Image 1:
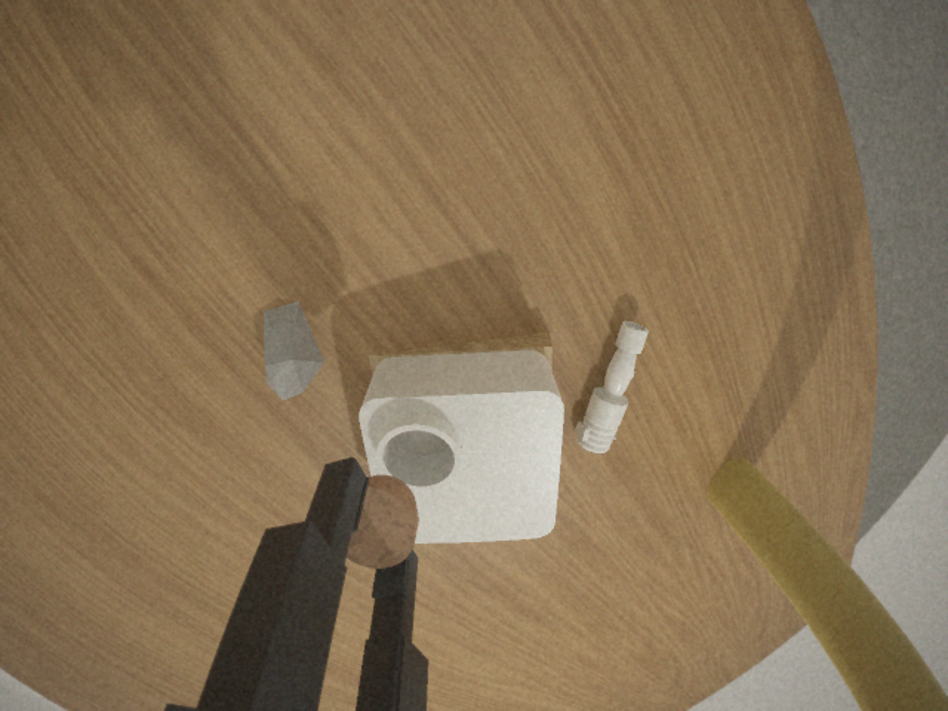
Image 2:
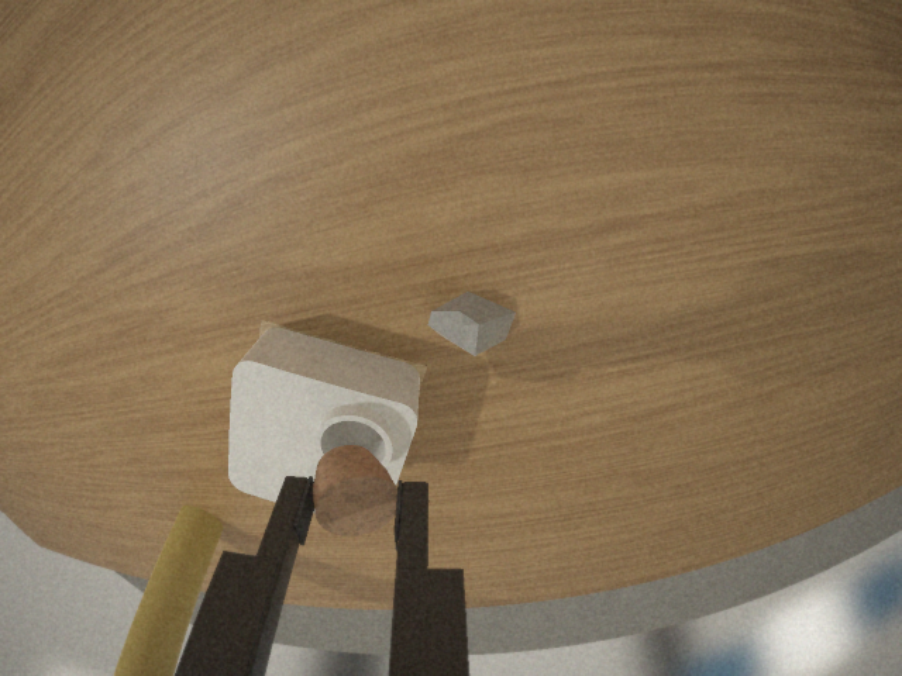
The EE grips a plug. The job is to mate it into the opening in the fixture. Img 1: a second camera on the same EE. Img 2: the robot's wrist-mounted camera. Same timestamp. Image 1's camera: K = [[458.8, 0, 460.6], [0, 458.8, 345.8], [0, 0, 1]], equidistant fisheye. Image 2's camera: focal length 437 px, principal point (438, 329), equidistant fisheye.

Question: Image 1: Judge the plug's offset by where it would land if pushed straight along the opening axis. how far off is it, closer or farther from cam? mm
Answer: farther, 4 mm
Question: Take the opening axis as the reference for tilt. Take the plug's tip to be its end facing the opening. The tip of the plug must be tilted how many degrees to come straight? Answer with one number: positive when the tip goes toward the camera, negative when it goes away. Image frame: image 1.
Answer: +19°
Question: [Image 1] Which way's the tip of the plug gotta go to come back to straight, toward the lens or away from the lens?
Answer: Toward
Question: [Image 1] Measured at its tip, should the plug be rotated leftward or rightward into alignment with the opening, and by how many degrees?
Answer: Leftward, 8°
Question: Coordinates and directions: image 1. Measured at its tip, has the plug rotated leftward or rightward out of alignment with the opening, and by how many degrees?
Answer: Rightward, 8°
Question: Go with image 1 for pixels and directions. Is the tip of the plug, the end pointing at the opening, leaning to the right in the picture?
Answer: Yes
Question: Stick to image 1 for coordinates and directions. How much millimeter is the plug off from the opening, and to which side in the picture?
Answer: 11 mm to the left
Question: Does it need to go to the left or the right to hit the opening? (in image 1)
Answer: right
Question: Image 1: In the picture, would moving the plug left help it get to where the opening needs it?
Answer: No
